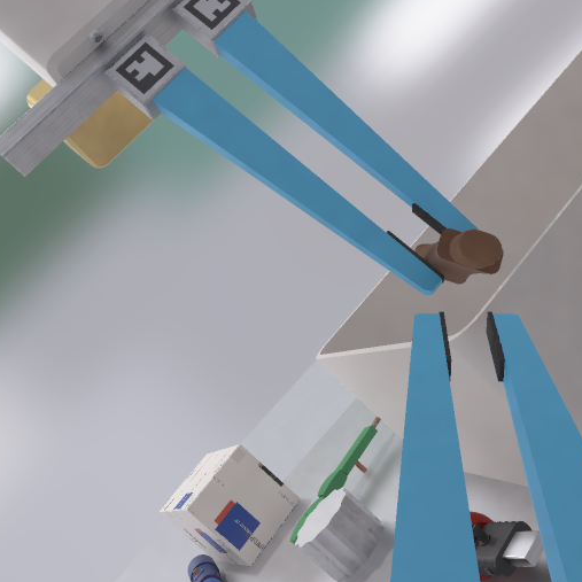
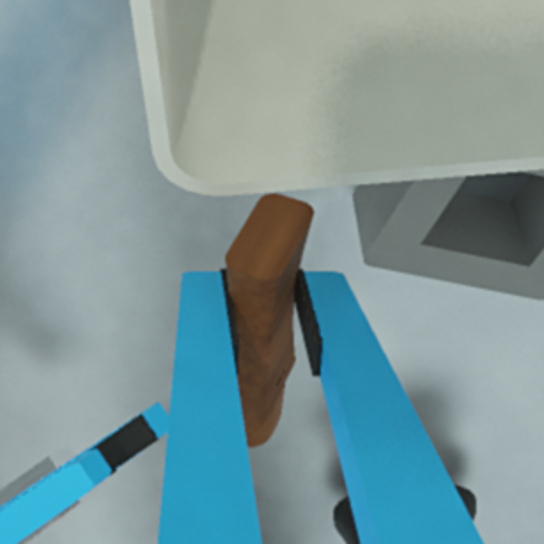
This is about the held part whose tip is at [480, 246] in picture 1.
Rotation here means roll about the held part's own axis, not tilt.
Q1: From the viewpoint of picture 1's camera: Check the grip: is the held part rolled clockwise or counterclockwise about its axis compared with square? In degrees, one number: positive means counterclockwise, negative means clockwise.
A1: 26

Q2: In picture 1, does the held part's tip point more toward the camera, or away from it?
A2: Toward

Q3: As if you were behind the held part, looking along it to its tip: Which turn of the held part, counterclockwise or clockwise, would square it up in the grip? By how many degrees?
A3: Counterclockwise, 26°

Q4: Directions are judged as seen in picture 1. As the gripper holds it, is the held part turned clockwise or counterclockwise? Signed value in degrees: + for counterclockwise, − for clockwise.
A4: 26
